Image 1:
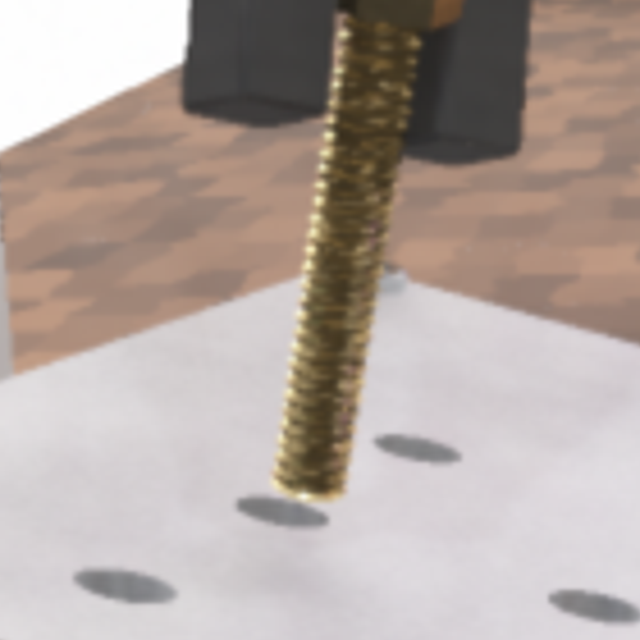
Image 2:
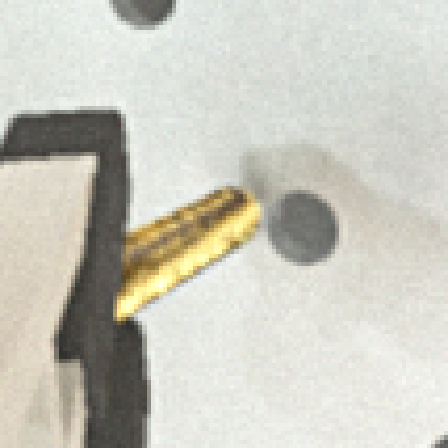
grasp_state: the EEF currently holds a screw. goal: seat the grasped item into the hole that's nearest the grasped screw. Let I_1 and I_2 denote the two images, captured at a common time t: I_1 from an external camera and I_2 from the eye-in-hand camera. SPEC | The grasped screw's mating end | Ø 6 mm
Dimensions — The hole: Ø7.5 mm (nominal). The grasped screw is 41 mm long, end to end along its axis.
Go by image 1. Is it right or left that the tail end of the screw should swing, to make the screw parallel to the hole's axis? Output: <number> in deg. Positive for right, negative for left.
1
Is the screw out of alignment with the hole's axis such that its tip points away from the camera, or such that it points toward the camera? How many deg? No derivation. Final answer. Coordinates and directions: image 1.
away, 4 degrees
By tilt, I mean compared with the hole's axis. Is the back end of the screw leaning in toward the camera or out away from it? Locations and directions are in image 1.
toward
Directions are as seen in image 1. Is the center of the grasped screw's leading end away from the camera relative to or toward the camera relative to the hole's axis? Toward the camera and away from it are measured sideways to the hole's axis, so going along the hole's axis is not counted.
toward
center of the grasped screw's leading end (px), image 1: (308, 489)
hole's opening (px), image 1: (282, 512)
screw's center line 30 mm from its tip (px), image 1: (371, 93)
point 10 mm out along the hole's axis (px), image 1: (305, 385)
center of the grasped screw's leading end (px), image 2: (232, 215)
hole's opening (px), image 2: (302, 228)
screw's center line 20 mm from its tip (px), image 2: (140, 266)
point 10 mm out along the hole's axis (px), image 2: (269, 259)
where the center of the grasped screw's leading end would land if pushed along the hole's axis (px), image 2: (245, 205)
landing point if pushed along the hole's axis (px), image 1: (299, 537)
